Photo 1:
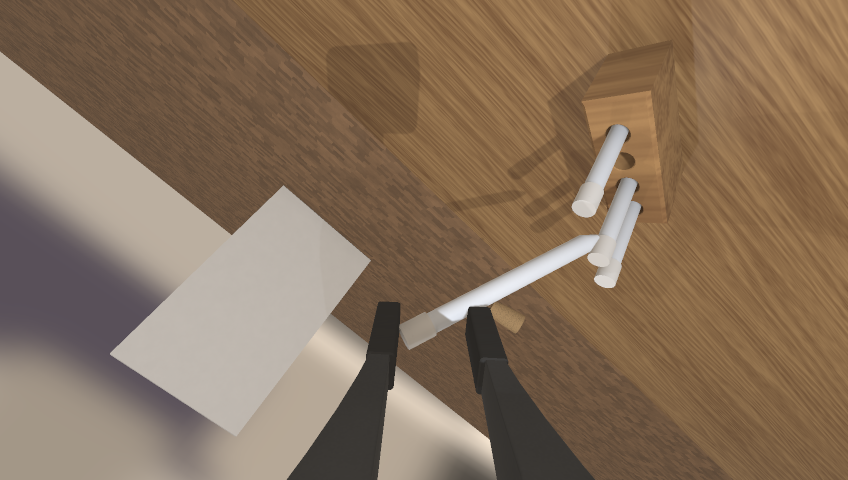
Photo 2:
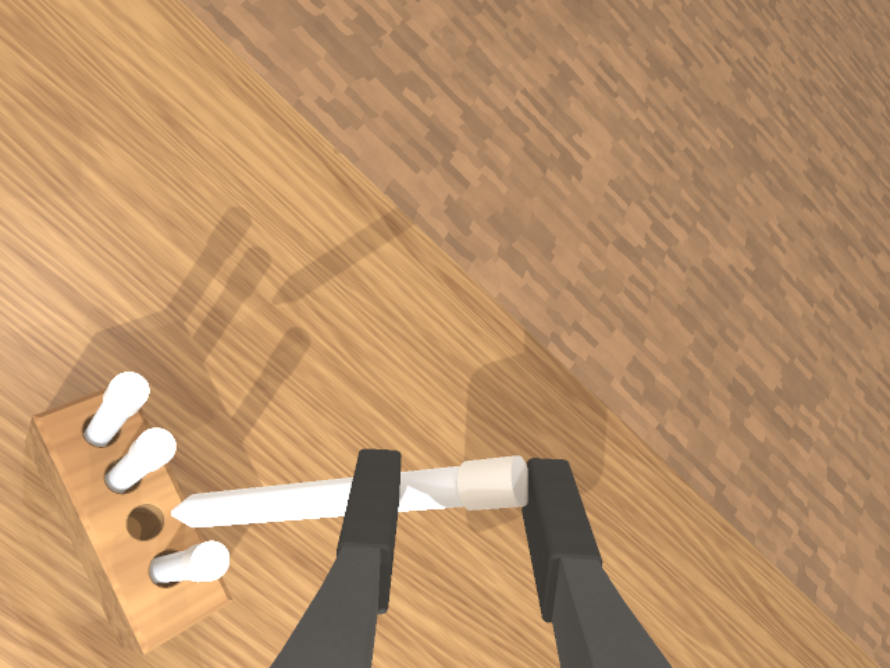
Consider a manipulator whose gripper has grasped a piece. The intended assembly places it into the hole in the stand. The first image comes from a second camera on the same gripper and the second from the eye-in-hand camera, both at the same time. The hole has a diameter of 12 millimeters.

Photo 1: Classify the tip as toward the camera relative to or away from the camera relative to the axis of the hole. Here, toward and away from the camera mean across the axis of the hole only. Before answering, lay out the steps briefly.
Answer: Tip at (597, 236), hole at (622, 161)
Gap along the axis ≈ 58.4 mm
Pushed straight in, it lands at (629, 159)
Its miss has a component of 3.7 px toward the camera
Scale that way ≈ 1.5 px/mm
Offset = 3.7 / 1.5 = 2.5 mm
Final answer: toward
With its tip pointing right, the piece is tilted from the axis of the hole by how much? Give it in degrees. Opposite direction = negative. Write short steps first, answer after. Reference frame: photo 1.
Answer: Tip at (597, 236)
50 mm back along its center line: (510, 282)
If it were straight, that would be at (561, 323)
The difference has a component of 63.7 px left
At about 2.46 px/mm, that's 63.7 / 2.46 = 25.9 mm
Its tail end leans asin(25.9 / 50) = 31° that way, so its tip points right
Final answer: 31
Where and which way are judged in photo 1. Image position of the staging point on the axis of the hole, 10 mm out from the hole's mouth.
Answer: (617, 173)
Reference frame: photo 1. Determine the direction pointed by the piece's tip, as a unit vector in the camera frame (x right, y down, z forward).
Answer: [0.88, -0.40, 0.25]
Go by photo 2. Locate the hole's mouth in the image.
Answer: (146, 521)
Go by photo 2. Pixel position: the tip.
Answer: (174, 512)
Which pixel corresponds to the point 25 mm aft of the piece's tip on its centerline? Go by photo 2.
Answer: (243, 506)
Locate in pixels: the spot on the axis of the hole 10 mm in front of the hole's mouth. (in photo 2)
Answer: (151, 519)
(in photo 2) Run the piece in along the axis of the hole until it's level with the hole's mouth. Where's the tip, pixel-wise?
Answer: (137, 529)
